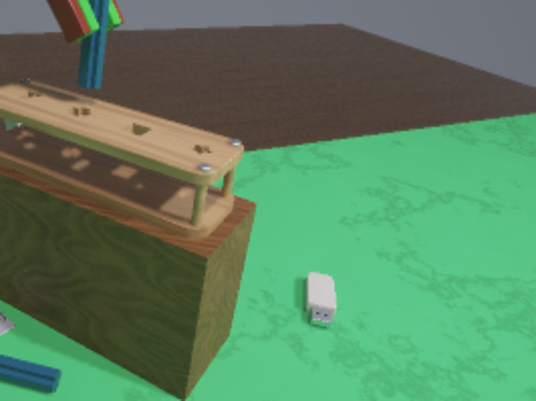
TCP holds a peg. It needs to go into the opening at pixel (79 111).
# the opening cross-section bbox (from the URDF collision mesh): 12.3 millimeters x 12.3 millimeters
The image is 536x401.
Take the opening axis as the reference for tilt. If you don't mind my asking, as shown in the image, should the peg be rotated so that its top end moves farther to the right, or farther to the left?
Its top end should move 5° farther to the left.
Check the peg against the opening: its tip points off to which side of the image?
Left
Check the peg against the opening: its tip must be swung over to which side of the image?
Right
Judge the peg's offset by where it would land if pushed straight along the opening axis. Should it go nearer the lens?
Yes
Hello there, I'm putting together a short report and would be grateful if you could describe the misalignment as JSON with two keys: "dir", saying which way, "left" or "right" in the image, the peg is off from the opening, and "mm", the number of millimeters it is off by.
{"dir": "right", "mm": 4.8}
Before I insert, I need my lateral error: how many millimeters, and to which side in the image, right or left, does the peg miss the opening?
4.8 mm, right
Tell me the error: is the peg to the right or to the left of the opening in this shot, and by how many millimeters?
To the right, 4.8 millimeters
